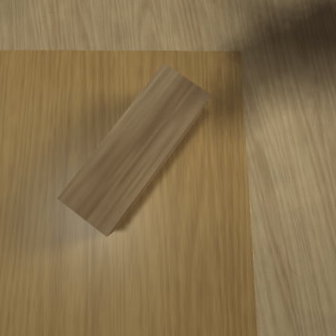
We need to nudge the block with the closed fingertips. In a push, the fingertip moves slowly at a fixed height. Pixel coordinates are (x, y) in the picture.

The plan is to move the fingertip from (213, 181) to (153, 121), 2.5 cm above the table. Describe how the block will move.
It slides, and turns counterclockwise by about 30° (seen from above).
